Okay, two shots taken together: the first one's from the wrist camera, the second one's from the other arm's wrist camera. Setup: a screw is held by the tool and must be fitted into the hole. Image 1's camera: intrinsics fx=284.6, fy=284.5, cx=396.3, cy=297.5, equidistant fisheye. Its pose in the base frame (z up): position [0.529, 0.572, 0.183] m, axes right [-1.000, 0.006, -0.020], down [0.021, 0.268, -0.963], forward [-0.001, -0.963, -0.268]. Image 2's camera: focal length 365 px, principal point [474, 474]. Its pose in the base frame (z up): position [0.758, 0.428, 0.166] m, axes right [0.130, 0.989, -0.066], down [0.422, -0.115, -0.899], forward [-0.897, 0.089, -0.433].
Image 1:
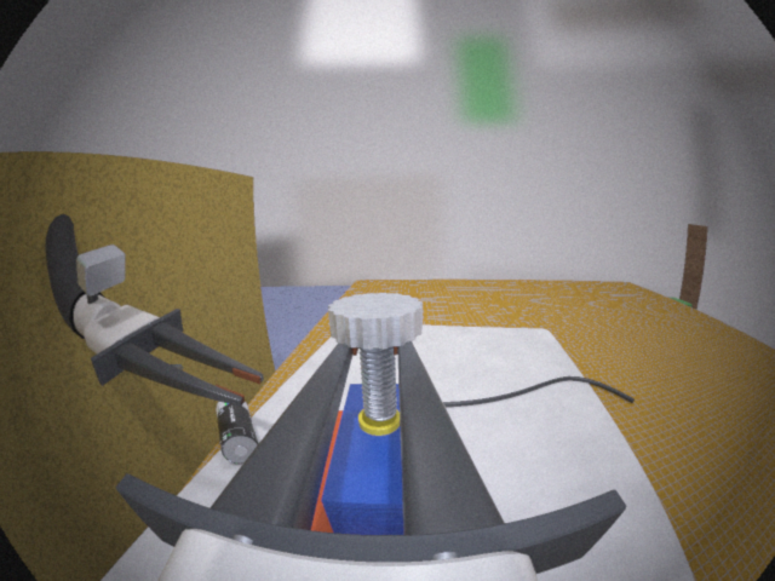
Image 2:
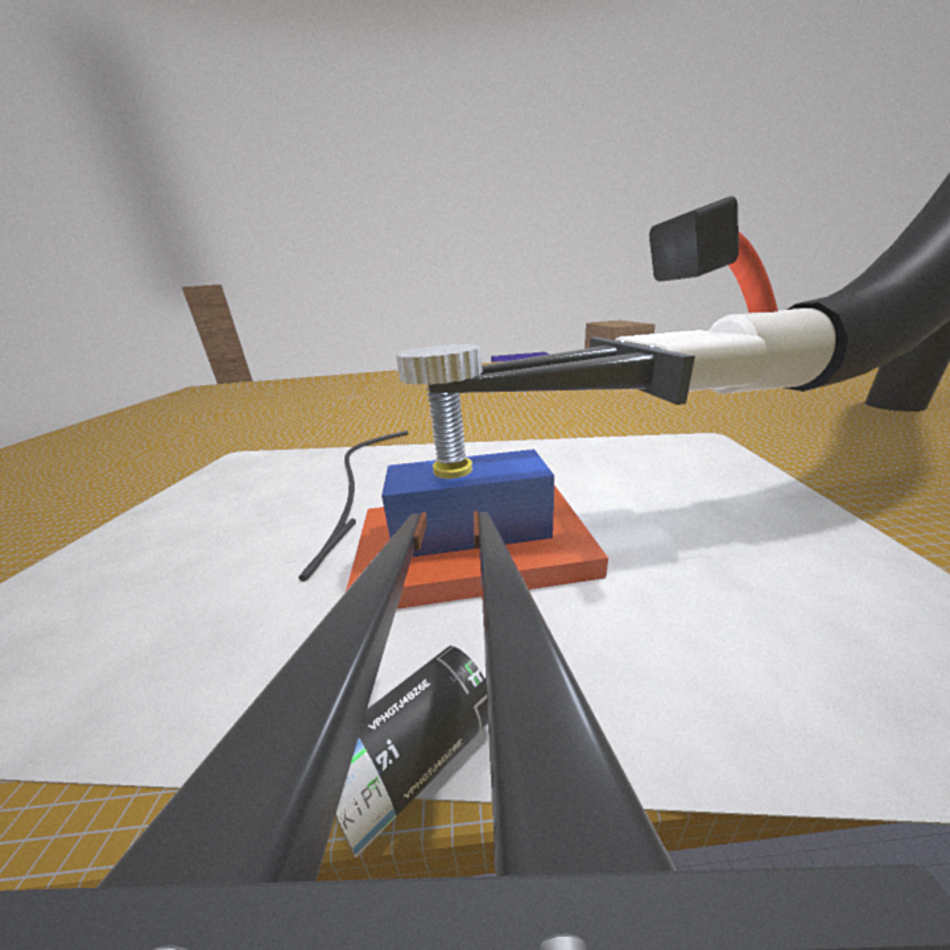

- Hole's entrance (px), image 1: [379, 415]
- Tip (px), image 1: [380, 411]
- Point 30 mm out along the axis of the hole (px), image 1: [376, 374]
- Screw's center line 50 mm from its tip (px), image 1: [376, 334]
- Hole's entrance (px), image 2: [452, 463]
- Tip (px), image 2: [451, 457]
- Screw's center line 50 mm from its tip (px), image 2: [441, 379]
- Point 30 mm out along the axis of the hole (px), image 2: [447, 418]
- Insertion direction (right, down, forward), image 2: [0.07, 0.90, 0.43]
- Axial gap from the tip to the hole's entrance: 3.5 mm
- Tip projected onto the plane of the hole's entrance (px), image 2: [451, 462]
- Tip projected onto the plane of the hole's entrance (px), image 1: [380, 415]
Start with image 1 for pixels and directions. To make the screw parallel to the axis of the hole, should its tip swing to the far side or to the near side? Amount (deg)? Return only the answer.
Far side, 1°
